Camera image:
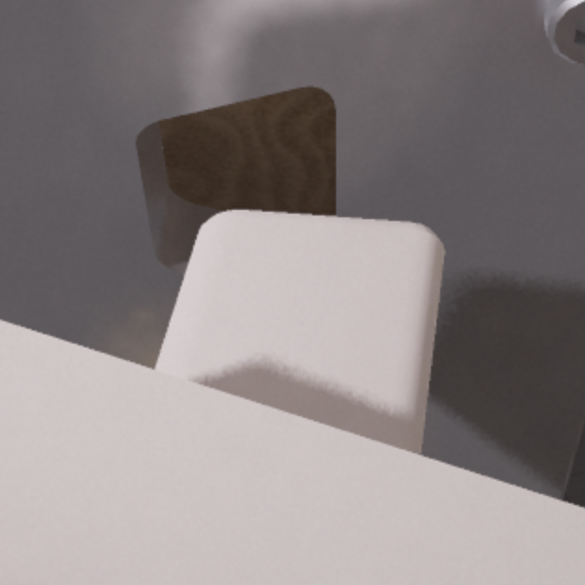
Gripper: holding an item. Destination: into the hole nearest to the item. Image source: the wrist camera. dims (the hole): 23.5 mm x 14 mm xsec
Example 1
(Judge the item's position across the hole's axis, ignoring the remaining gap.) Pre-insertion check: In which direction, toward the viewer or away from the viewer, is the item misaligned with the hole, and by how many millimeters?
Toward the viewer, 2.0 mm

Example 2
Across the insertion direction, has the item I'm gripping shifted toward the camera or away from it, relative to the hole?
It has shifted toward the camera.

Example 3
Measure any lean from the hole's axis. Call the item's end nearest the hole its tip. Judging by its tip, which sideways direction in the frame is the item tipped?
Right

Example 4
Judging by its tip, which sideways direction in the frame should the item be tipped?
Left

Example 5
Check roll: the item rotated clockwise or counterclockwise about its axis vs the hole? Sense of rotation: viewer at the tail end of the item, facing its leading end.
clockwise

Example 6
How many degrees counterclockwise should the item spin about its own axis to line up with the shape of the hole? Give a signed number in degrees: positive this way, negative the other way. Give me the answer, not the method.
13.6

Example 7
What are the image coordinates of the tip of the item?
x=291, y=305

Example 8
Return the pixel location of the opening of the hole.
x=238, y=205

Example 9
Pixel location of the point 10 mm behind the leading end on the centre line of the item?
x=260, y=438

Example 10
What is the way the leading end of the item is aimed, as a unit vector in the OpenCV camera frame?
[0.32, -0.69, 0.65]

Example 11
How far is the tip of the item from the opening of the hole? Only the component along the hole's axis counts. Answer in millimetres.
10.2 mm

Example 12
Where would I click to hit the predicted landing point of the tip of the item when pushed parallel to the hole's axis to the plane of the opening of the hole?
x=300, y=193

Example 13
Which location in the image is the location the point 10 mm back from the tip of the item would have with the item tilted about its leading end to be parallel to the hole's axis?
x=280, y=440
